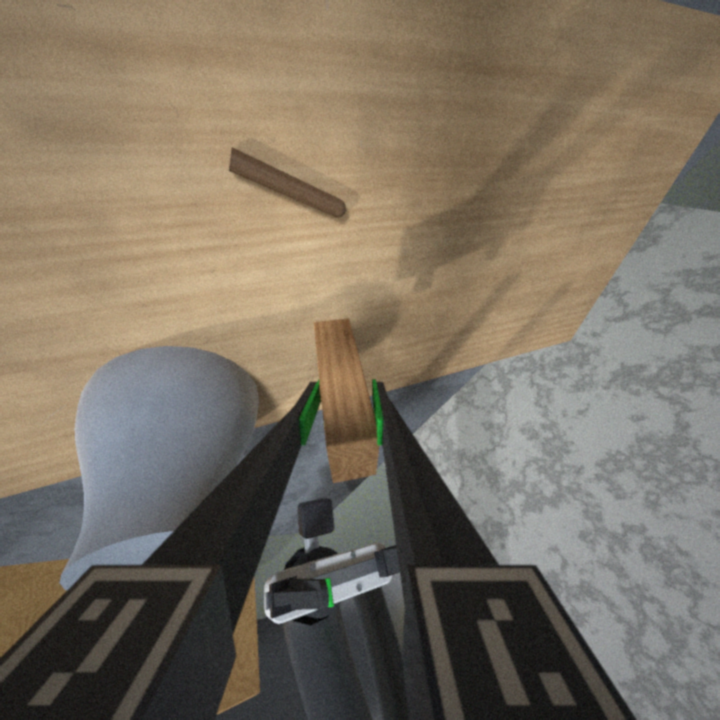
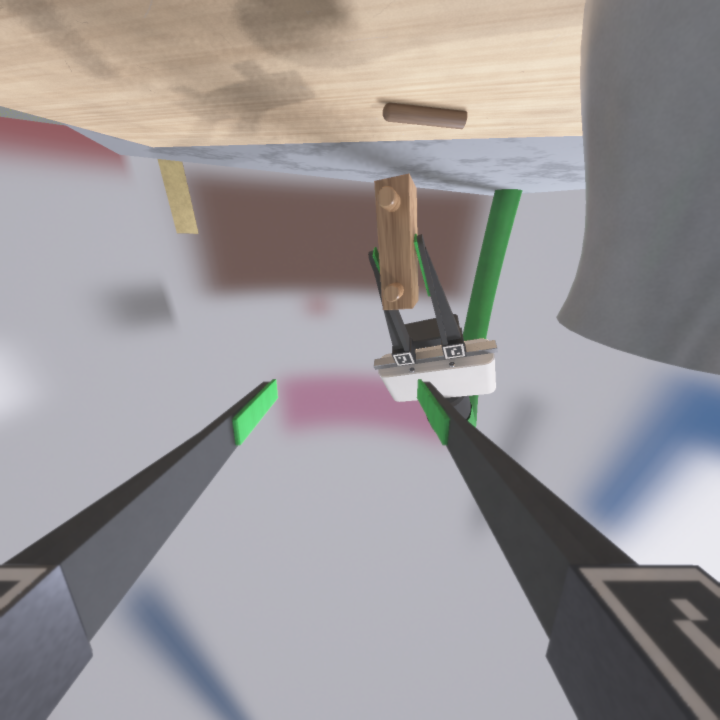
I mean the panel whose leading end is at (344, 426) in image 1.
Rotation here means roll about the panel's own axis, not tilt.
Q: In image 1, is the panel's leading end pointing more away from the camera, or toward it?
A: Away

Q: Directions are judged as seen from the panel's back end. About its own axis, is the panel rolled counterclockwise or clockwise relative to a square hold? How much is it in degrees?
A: 11° counterclockwise
